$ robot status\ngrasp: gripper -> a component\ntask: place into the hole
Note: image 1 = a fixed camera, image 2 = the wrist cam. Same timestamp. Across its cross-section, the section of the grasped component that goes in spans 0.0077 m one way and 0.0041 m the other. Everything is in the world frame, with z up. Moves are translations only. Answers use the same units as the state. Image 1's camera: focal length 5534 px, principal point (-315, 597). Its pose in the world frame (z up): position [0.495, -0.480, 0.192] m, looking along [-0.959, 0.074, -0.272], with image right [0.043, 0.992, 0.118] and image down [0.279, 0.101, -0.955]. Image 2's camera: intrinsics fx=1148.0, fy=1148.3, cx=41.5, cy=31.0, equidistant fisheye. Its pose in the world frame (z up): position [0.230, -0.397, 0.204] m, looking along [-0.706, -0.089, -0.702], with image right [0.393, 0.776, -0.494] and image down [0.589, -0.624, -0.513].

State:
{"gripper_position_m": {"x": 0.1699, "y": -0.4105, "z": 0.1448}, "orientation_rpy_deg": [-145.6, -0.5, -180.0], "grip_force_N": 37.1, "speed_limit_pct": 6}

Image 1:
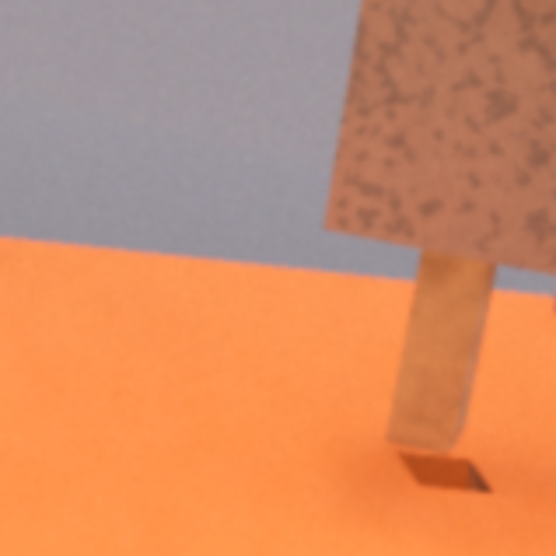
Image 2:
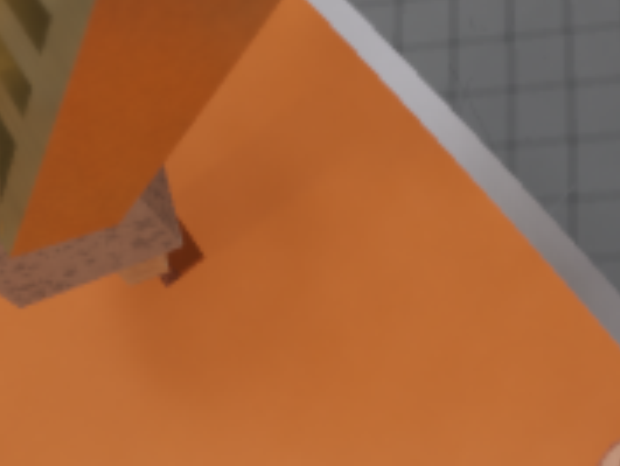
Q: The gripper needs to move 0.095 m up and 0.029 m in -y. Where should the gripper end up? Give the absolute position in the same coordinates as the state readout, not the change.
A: {"x": 0.1699, "y": -0.4395, "z": 0.2398}
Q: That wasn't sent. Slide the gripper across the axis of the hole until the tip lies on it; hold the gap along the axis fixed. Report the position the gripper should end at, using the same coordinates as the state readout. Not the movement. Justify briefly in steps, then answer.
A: Now at {"x": 0.1699, "y": -0.4105, "z": 0.1448}
Move by {"x": -0.0001, "y": 0.0016, "z": 0.0000}
x: 0.1699 - 0.0001 = 0.1698
y: -0.4105 + 0.0016 = -0.4089
z: 0.1448 + 0.0000 = 0.1448
Final answer: {"x": 0.1698, "y": -0.4089, "z": 0.1448}
